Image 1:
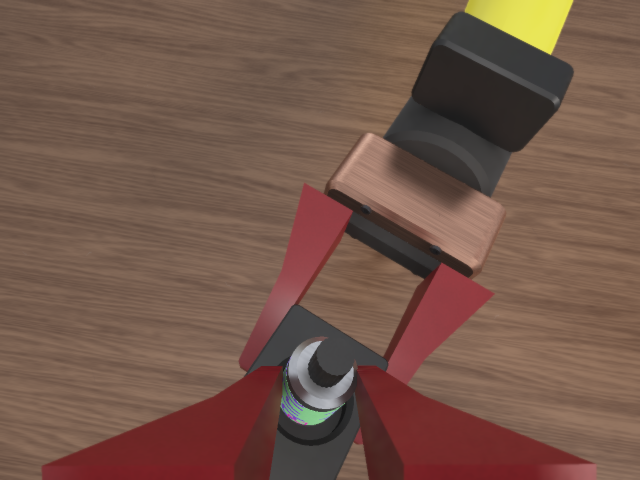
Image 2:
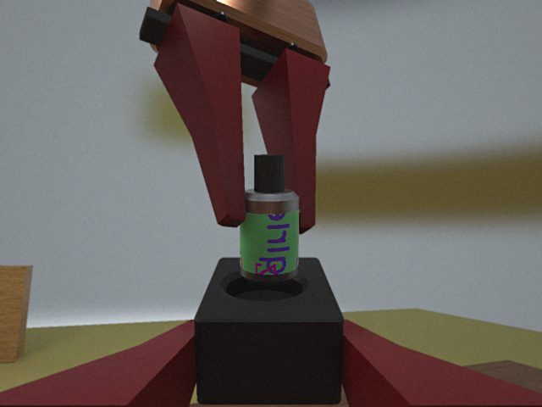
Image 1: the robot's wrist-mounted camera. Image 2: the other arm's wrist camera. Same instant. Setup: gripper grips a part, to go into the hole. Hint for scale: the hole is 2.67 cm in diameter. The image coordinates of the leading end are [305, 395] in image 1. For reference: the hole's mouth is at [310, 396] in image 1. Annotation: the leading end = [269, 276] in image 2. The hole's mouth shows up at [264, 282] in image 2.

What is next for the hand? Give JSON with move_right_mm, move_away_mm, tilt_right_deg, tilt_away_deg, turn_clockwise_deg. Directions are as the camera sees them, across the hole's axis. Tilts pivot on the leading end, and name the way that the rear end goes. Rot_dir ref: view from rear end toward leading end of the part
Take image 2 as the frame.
{"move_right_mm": -1.7, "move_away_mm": -1.0, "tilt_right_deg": 0, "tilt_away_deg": 0, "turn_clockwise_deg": 0}
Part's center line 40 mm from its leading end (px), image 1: [333, 358]
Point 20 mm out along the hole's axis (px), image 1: [323, 380]
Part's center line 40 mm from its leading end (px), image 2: [269, 161]
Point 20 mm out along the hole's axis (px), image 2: [264, 226]
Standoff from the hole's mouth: 1.7 mm
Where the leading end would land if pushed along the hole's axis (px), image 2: [269, 281]
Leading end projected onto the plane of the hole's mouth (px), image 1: [304, 396]
